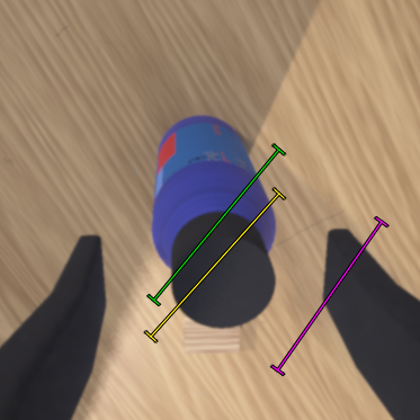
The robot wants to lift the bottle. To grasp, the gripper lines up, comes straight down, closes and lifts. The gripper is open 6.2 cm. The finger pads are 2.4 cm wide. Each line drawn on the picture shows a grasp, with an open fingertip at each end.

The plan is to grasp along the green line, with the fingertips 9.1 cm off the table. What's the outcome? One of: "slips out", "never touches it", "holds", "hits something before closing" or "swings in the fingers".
holds
